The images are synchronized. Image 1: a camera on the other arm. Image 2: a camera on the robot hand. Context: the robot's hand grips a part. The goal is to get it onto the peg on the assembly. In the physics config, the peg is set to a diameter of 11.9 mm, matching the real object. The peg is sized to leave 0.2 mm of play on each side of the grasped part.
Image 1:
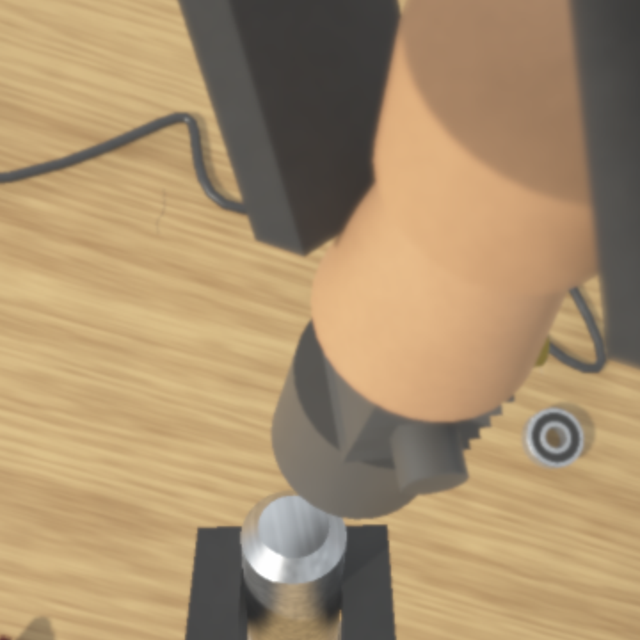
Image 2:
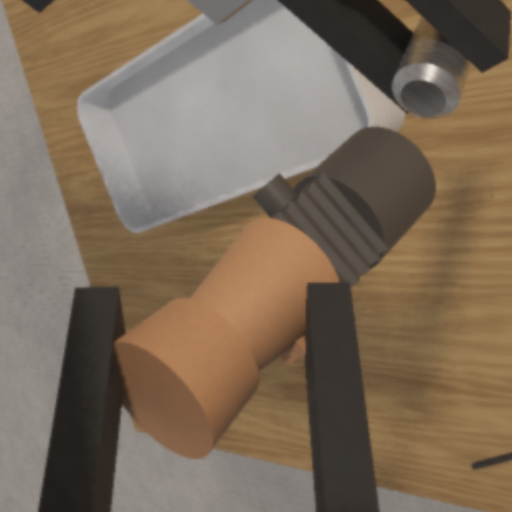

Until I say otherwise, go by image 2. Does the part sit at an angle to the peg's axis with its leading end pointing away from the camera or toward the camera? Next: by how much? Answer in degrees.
Away, 1°
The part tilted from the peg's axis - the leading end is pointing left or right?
Right
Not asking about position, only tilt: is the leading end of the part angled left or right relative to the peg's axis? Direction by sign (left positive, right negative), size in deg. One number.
-17
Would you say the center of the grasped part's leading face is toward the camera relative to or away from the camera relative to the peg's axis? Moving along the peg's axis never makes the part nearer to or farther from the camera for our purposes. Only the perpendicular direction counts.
Away
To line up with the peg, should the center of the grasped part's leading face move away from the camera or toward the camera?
Toward
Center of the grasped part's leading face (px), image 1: (354,437)
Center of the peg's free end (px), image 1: (293,526)
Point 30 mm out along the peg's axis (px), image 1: (294,353)
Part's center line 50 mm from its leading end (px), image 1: (524,144)
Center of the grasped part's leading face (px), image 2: (389,171)
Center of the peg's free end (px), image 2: (423,98)
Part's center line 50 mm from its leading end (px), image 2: (194,364)
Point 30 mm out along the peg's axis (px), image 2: (376,218)
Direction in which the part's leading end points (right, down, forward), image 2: [0.59, -0.46, 0.66]
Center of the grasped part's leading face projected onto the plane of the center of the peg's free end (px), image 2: (408,125)
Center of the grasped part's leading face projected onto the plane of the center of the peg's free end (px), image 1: (349,501)
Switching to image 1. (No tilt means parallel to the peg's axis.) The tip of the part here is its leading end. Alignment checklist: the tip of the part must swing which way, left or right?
right
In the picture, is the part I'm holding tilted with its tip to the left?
Yes
